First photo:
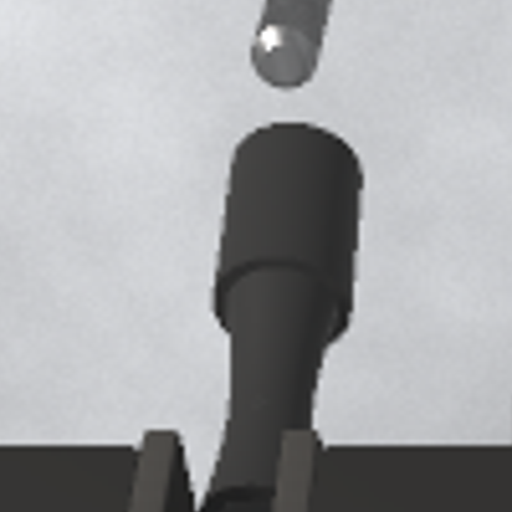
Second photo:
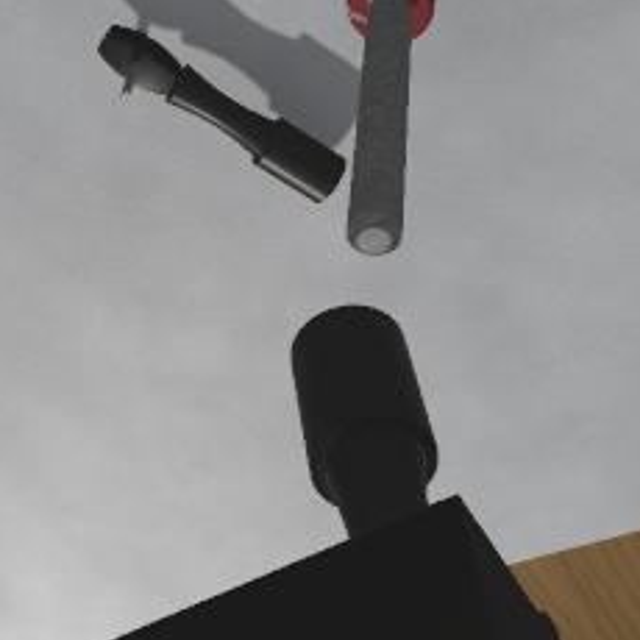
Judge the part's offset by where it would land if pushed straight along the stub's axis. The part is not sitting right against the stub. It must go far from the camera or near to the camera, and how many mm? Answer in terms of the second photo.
Far from the camera, by 2.9 mm.
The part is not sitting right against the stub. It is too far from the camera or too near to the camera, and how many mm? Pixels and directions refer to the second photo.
Too near to the camera, by 2.9 mm.
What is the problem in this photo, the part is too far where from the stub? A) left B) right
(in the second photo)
A
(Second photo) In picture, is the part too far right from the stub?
No
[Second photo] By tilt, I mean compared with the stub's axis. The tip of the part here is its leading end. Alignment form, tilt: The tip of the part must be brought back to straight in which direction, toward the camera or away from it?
The tip must be brought back 7° toward the camera.
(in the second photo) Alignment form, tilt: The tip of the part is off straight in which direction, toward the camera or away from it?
The tip is off straight by 7° away from the camera.
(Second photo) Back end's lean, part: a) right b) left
a
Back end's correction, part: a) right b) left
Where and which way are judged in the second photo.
b
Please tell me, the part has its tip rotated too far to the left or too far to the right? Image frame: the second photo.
Too far to the left.
